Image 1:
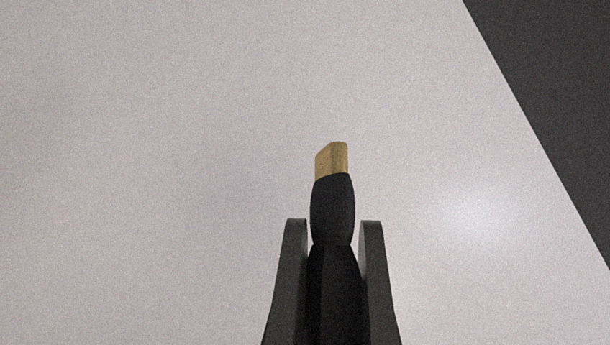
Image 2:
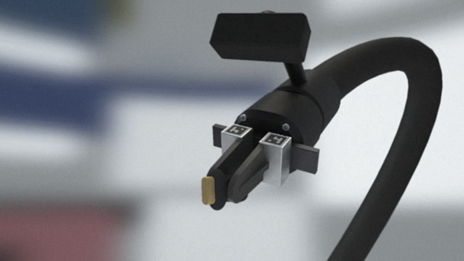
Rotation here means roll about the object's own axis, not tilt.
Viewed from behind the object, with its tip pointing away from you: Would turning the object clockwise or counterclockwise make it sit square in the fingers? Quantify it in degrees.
19° counterclockwise
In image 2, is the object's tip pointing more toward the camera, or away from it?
Toward
